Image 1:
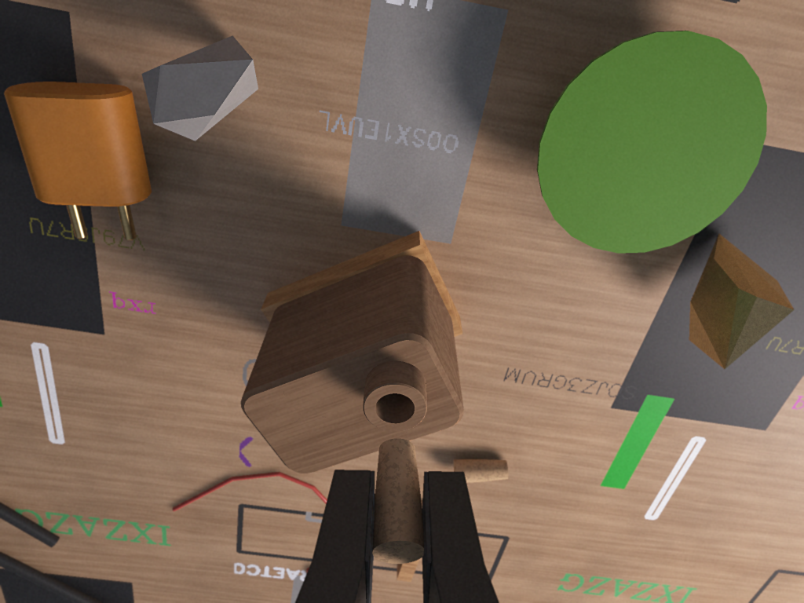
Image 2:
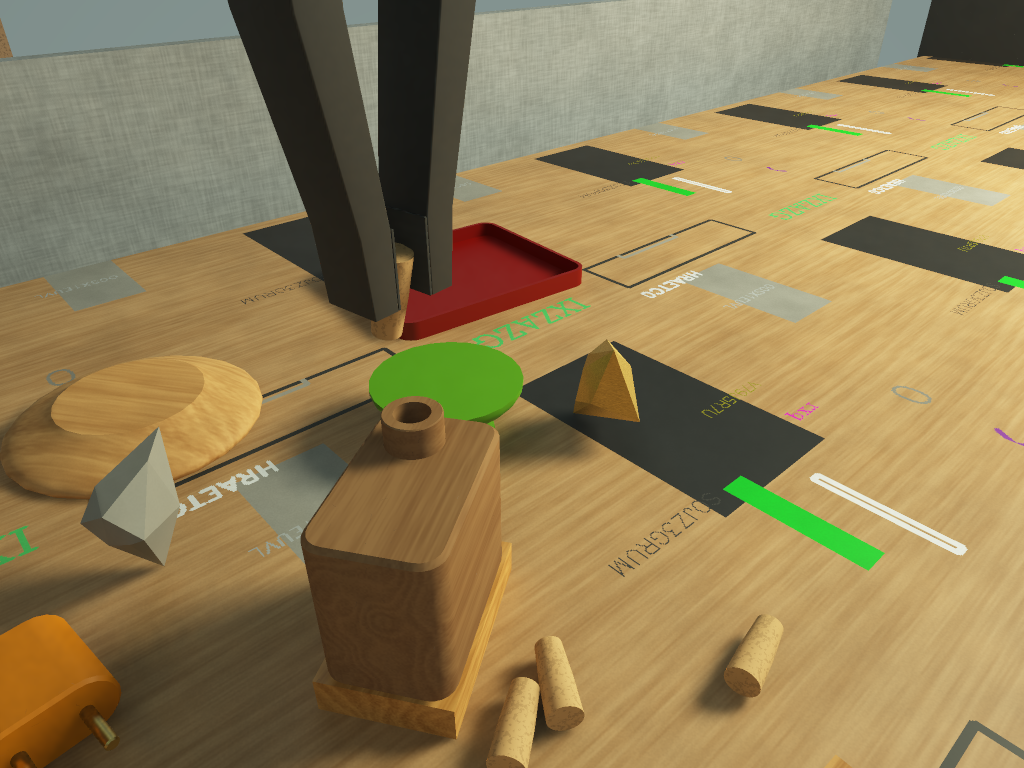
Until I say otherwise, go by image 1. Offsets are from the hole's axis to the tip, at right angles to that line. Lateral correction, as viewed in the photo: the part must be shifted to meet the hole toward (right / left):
Left

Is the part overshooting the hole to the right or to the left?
right

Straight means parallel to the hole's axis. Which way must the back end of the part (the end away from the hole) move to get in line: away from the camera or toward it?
Toward it

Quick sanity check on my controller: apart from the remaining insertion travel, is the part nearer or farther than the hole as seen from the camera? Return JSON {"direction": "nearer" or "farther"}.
{"direction": "nearer"}

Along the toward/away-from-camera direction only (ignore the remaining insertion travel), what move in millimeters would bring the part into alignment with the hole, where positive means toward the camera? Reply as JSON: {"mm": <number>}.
{"mm": -8.9}

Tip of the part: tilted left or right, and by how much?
Left by 2°

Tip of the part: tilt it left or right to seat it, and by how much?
Right by 2°

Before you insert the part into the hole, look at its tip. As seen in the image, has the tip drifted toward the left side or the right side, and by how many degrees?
The left side, 2 degrees
